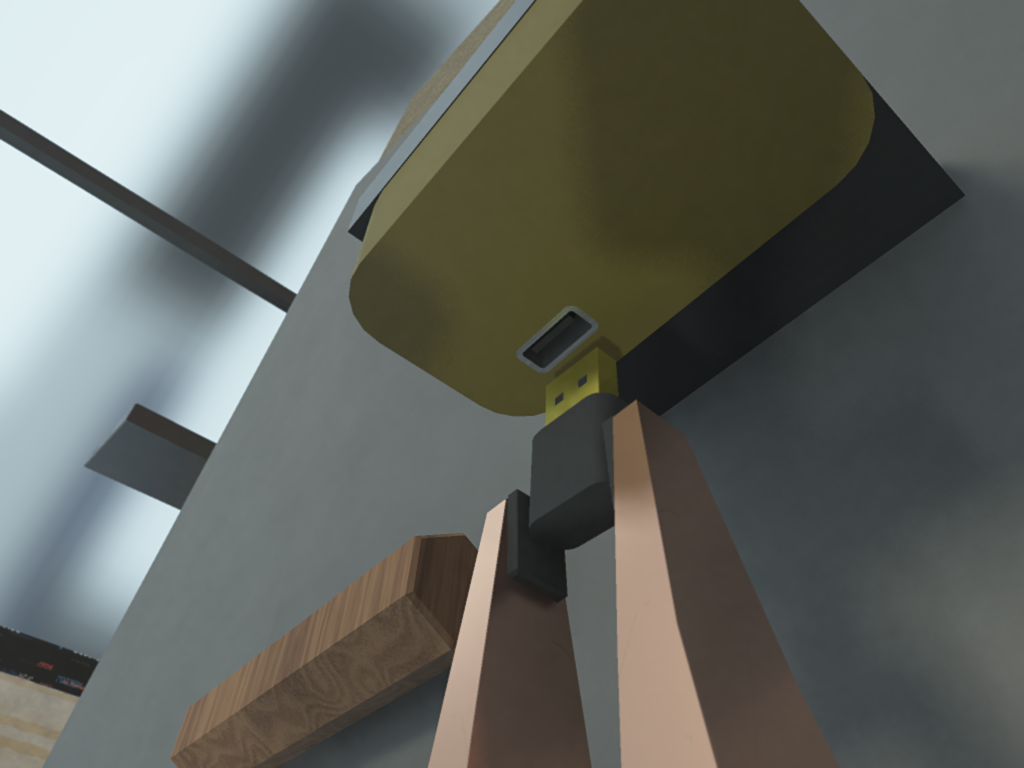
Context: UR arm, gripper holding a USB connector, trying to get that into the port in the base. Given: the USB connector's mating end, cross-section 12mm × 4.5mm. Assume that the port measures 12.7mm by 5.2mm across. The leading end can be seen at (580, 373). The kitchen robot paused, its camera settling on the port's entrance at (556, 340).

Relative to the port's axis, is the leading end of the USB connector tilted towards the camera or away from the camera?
towards
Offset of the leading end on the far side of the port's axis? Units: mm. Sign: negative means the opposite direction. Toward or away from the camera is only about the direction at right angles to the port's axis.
1
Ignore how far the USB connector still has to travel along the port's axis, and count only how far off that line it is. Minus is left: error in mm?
4 mm
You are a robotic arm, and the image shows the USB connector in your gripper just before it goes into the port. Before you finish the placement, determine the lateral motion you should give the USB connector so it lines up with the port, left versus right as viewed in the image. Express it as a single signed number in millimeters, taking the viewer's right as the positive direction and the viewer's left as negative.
-4 mm
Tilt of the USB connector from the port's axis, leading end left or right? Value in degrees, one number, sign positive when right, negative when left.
2
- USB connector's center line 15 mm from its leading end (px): (582, 440)
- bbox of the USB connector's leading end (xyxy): [545, 345, 616, 399]
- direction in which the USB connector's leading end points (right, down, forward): [0.05, -0.68, 0.73]
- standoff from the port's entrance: 7 mm
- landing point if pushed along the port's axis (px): (578, 345)
